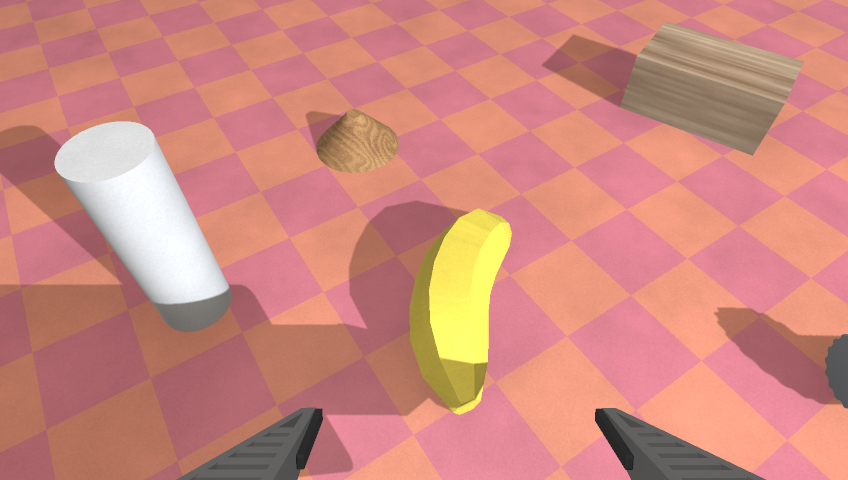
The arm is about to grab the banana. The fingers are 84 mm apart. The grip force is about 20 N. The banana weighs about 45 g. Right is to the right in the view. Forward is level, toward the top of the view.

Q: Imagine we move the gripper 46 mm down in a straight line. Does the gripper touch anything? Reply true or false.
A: true
